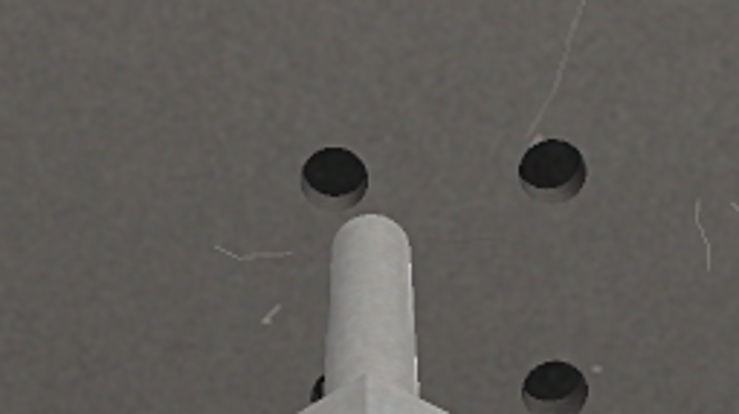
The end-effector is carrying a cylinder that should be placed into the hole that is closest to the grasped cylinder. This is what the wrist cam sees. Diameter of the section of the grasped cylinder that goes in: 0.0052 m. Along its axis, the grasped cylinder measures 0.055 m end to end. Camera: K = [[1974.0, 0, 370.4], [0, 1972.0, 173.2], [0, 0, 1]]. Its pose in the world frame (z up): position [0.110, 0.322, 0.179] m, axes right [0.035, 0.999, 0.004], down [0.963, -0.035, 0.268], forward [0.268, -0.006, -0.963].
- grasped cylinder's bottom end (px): (370, 251)
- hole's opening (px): (334, 180)
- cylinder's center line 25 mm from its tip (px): (370, 393)
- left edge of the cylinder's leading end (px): (331, 250)
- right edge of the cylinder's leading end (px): (409, 252)
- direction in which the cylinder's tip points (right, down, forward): [0.00, -0.27, 0.96]
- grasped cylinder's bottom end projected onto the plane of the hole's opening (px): (369, 130)
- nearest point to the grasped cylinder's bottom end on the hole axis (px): (327, 312)
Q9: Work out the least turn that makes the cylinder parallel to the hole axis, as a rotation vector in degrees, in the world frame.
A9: [0, 0, 0]
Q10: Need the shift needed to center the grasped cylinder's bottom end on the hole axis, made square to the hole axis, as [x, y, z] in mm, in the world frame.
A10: [4.2, -3.1, 0.0]
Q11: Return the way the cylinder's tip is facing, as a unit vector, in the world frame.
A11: [0.00, 0.00, -1.00]
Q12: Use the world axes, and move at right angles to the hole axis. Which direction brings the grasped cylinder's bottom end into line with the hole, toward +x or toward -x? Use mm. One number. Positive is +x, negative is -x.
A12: 4.2
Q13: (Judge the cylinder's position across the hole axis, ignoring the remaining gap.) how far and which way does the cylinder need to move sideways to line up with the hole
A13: 2.8 mm left
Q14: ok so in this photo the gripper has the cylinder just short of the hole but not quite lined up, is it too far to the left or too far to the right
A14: too far to the right
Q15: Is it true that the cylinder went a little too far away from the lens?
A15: No
